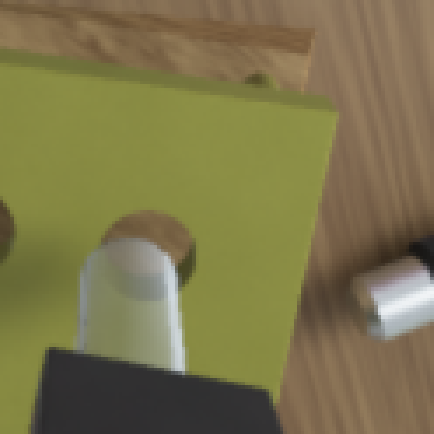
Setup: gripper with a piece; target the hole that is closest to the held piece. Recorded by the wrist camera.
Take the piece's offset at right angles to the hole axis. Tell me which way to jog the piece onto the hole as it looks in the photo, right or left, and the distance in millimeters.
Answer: Right, 2.4 millimeters

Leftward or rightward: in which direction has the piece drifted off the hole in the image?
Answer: Leftward

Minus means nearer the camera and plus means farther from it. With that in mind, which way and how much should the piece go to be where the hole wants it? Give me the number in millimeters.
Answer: +0.7 mm
